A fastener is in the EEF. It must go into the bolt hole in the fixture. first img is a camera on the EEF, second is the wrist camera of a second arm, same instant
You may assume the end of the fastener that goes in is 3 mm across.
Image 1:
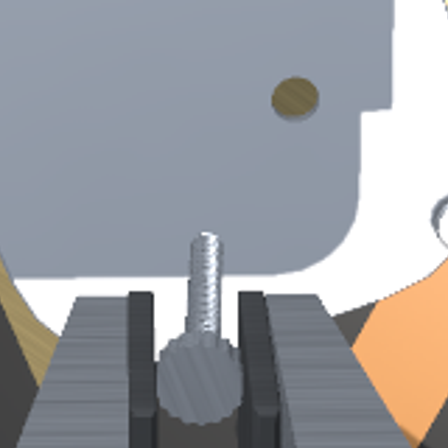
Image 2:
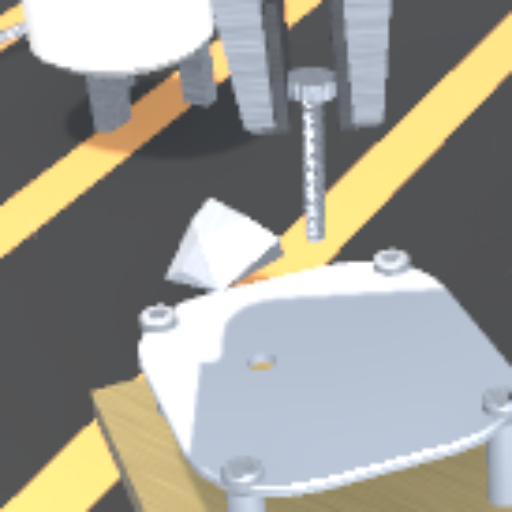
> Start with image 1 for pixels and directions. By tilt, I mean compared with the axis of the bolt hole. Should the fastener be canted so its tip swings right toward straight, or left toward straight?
Left
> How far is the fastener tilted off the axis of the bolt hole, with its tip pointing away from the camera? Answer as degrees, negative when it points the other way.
-1
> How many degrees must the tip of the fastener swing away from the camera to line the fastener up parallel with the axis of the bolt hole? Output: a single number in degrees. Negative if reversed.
1
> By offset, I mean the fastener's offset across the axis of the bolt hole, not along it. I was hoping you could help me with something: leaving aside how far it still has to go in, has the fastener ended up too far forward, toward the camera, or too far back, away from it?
back
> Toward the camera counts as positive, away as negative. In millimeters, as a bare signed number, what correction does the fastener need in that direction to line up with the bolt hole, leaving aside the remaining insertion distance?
6.5
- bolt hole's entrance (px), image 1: [295, 99]
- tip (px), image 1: [207, 245]
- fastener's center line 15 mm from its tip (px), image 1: [202, 325]
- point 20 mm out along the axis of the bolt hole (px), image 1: [315, 178]
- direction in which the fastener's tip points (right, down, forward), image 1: [0.08, -0.36, 0.93]
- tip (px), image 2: [315, 238]
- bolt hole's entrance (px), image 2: [261, 362]
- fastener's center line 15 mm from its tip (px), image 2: [313, 142]
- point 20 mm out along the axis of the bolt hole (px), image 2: [246, 242]
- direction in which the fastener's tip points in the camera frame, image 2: [-0.01, 0.83, 0.56]
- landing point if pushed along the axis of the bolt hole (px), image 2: [324, 329]
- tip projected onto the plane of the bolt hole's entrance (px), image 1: [200, 180]
